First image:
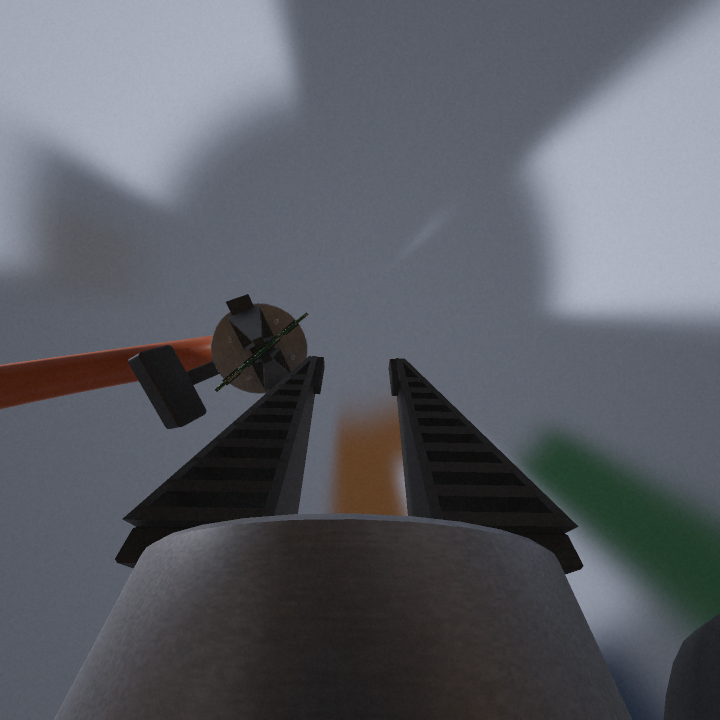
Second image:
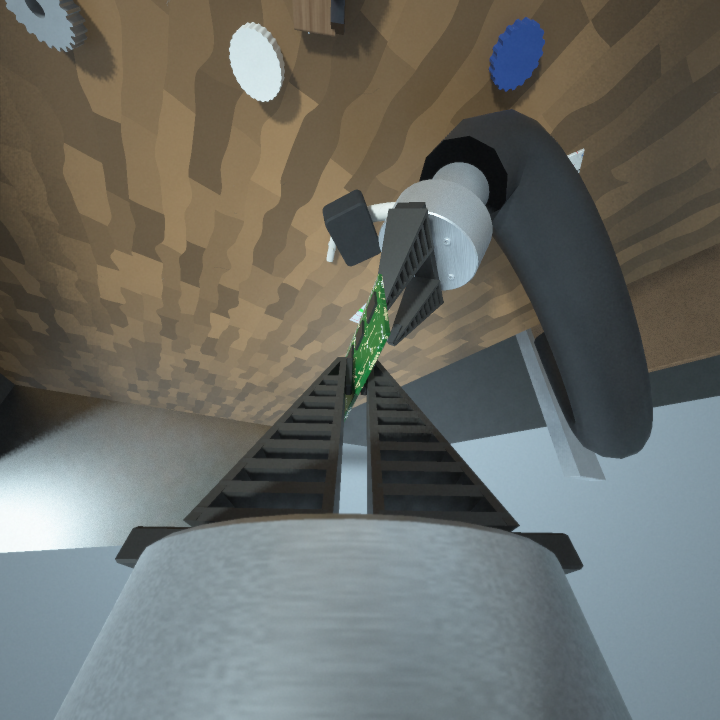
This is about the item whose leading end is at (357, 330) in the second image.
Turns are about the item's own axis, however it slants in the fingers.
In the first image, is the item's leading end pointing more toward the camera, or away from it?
toward

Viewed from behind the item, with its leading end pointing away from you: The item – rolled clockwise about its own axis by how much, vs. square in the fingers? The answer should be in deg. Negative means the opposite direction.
17.5

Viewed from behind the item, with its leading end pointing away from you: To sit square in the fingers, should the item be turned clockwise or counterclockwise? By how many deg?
17.5° counterclockwise

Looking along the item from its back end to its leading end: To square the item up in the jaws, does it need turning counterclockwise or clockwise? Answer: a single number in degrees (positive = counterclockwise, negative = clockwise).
17.5
